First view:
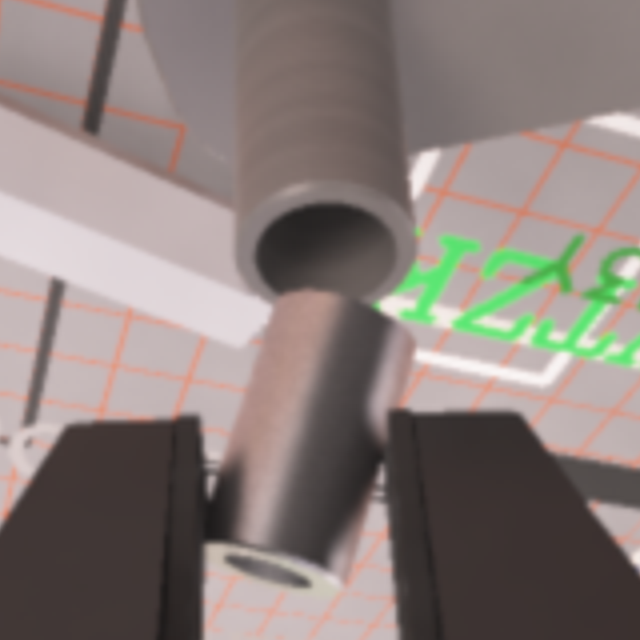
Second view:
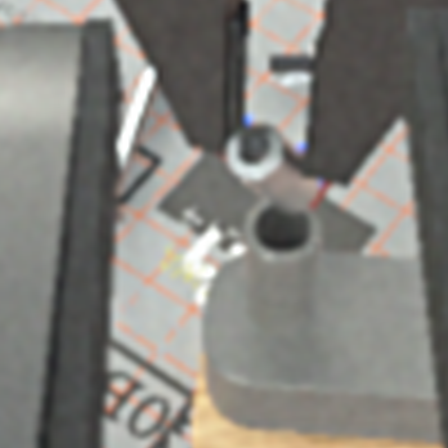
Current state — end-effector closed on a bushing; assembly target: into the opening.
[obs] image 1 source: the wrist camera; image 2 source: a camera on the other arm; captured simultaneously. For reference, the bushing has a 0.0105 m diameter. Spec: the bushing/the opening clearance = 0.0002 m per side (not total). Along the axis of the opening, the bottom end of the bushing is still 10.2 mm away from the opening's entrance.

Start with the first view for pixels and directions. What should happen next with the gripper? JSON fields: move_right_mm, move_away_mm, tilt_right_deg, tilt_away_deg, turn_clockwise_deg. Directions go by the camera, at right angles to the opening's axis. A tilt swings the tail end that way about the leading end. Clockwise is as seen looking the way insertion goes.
{"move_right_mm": -1.0, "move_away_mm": 3.0, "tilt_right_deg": 19, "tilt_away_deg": -16, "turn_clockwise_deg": 0}
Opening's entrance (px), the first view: (326, 257)
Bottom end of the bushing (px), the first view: (344, 330)
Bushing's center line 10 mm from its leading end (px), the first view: (302, 462)
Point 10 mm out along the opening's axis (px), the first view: (331, 358)
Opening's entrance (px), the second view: (282, 228)
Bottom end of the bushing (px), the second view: (292, 185)
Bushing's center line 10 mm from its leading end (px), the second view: (271, 166)
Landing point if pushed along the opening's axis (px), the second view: (291, 215)
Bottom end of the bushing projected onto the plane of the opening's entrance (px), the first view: (338, 226)
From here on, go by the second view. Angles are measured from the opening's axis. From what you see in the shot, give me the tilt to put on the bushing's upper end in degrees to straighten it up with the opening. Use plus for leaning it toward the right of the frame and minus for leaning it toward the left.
22°
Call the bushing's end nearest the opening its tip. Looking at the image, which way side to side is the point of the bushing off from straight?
Right
